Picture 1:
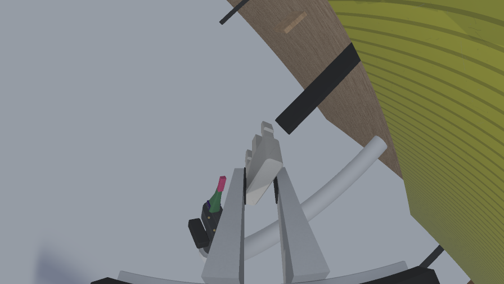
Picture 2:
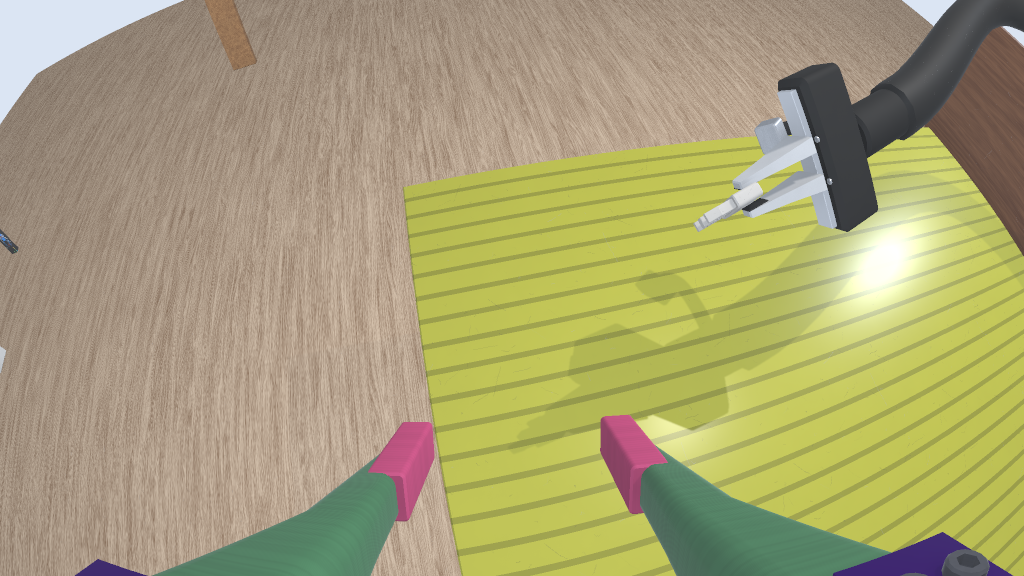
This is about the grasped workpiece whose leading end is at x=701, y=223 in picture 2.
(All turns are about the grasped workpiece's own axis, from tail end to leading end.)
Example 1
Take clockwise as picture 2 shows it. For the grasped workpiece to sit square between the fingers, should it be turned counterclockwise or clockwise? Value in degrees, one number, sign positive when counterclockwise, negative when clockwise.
-26

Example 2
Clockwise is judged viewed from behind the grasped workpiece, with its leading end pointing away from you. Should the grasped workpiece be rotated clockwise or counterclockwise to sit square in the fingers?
counterclockwise

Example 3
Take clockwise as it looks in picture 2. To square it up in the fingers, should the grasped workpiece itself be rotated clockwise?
yes

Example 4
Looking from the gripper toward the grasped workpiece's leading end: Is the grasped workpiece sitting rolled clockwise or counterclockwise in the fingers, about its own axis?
clockwise
